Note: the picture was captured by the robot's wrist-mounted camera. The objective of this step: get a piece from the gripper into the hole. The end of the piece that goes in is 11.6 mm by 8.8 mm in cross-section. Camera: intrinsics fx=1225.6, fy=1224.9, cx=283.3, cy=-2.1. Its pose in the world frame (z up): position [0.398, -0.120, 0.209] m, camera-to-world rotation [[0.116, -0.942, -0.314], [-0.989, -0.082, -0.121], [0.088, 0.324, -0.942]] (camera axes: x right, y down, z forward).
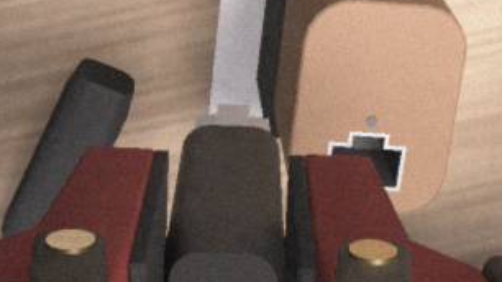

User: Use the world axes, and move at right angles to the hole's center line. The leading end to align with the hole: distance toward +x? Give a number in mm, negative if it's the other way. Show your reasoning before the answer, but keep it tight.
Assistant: Move to the right ≈ 20.4 mm, along [0.32, -0.95, 0.00]
Move further from the camera ≈ 16.3 mm, along [-0.95, -0.32, 0.00]
x: 20.4 × 0.32 + 16.3 × -0.95 = -9.0 mm
Final answer: -9.0

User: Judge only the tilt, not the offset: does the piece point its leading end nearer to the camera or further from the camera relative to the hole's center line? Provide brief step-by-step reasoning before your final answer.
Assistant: Leading end at (232, 136)
30 mm back along its center line: (227, 211)
If it were straight, that would be at (242, 230)
The difference has a component of 21.7 px nearer to the camera
At about 6.46 px/mm, that's 21.7 / 6.46 = 3.4 mm
Its rear end leans asin(3.4 / 30) = 7° that way, so its leading end points further from the camera
Final answer: Further

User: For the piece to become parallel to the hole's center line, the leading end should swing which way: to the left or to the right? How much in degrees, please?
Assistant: 3 deg left

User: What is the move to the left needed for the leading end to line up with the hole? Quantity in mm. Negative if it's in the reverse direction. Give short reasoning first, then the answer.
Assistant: Leading end at (232, 136), hole at (364, 166)
Gap along the axis ≈ 10.7 mm
Pushed straight in, it lands at (229, 109)
Its miss has a component of 119.3 px to the left
Scale that way ≈ 5.85 px/mm
Offset = 119.3 / 5.85 = 20.4 mm
Final answer: -20.4

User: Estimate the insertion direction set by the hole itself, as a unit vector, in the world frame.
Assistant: [0.00, 0.00, -1.00]

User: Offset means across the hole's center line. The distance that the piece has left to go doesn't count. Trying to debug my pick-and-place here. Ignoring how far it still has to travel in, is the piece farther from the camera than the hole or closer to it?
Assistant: Closer

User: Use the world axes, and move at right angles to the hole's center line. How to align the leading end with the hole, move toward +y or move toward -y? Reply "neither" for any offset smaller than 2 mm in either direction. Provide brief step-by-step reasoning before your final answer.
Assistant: Move to the right ≈ 20.4 mm, along [0.32, -0.95, 0.00]
Move further from the camera ≈ 16.3 mm, along [-0.95, -0.32, 0.00]
y: 20.4 × -0.95 + 16.3 × -0.32 = -24.6 mm
Final answer: -y

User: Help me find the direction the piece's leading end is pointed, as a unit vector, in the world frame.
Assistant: [-0.09, -0.08, -0.99]

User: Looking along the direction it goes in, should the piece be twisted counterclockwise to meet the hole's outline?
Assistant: No.

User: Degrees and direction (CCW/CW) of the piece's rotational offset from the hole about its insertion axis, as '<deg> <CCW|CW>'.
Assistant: 4 CCW
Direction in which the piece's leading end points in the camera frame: [-0.02, -0.23, 0.97]
